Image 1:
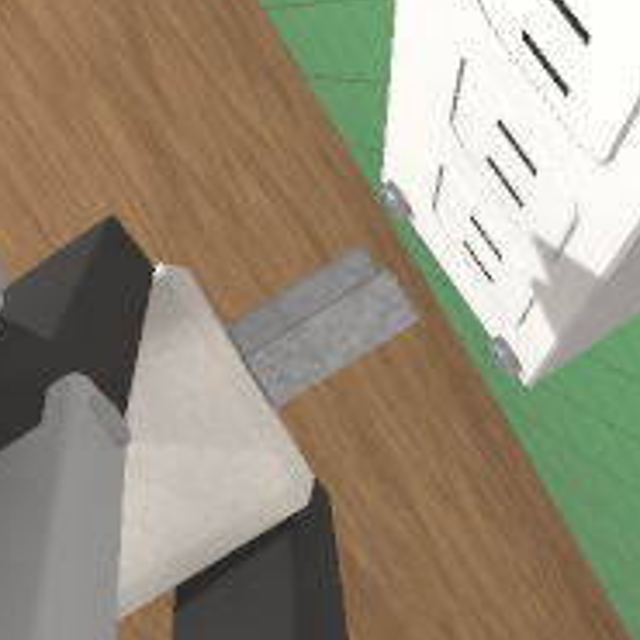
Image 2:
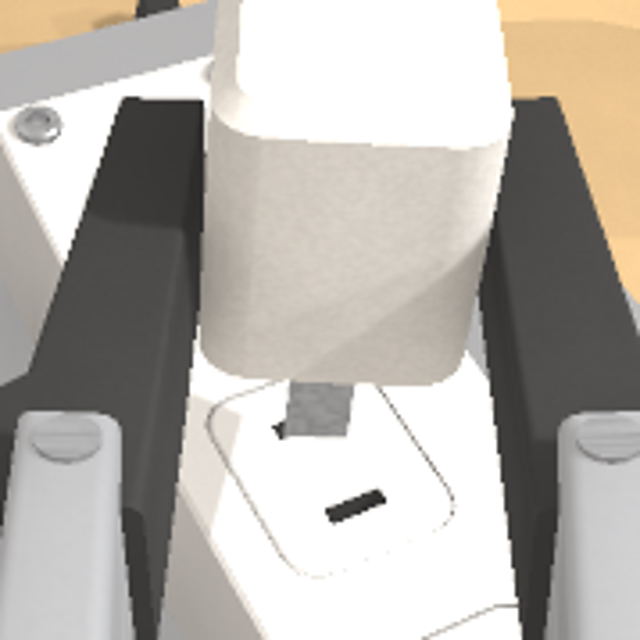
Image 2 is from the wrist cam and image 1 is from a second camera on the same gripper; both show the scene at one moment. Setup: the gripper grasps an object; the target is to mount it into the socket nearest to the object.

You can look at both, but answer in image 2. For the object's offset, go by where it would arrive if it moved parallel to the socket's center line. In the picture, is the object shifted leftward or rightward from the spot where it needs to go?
It's shifted leftward.
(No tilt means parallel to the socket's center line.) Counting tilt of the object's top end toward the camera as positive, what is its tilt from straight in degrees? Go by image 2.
-3.7°
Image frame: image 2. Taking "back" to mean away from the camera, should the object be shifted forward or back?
back
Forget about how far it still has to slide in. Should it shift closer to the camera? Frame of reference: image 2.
No
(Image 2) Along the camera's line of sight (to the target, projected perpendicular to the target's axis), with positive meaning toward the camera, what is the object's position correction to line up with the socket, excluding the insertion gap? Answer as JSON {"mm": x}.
{"mm": -2.2}
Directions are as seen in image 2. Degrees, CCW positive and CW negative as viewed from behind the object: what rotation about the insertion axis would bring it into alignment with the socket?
28.0°
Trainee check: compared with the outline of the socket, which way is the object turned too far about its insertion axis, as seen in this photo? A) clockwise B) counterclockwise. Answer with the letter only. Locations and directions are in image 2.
A
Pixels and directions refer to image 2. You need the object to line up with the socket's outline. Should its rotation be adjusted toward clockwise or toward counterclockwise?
It should be adjusted toward counterclockwise.
